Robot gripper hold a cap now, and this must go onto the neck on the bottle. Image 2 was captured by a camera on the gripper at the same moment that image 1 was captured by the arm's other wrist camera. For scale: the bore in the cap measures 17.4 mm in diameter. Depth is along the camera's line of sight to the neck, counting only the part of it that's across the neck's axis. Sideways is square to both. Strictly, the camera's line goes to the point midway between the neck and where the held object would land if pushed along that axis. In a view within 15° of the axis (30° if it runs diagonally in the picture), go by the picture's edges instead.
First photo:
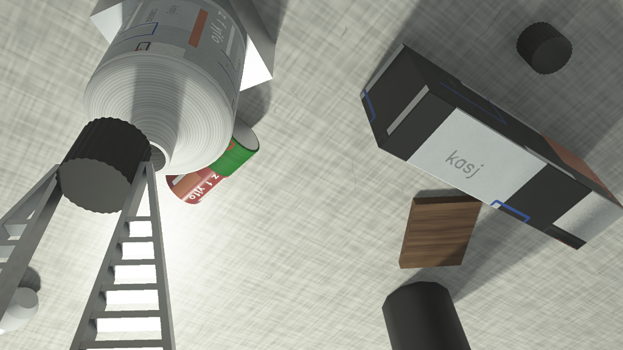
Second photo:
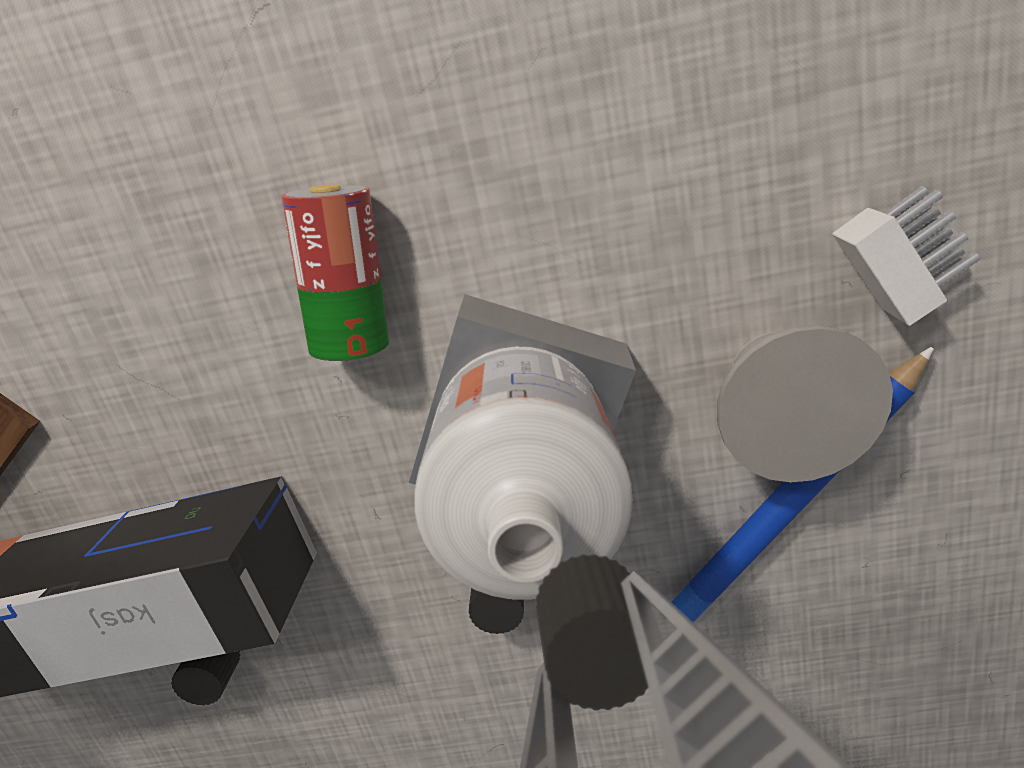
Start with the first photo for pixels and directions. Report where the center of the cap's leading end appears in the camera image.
(116, 145)

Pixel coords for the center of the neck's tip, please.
(145, 157)

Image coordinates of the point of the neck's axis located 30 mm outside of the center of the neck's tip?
(121, 224)

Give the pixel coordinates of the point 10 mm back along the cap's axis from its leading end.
(105, 166)

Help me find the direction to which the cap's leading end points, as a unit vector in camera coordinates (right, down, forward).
[0.04, -0.66, 0.75]

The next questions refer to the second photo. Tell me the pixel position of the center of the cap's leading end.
(587, 600)

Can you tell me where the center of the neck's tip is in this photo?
(525, 551)

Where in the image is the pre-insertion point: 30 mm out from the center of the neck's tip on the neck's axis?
(530, 642)

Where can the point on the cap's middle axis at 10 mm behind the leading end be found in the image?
(595, 630)

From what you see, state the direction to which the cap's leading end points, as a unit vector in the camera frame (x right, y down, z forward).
[-0.04, -0.26, 0.96]

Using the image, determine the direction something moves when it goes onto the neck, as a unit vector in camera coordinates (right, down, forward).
[0.00, -0.29, 0.96]

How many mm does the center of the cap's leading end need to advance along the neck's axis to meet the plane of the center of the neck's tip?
9.6 mm

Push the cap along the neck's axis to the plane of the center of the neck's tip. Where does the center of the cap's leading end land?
(582, 574)

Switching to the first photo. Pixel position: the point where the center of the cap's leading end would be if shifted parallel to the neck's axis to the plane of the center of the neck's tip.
(125, 126)

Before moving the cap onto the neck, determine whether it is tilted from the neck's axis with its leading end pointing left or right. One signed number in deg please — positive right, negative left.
+3

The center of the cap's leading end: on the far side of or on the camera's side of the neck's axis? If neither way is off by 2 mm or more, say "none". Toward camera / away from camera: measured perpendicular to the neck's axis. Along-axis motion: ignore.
Camera's side

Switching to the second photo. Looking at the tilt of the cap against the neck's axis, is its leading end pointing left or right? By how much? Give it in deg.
3 degrees left

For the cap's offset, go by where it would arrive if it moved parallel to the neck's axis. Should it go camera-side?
Yes.

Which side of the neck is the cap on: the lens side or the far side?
the far side
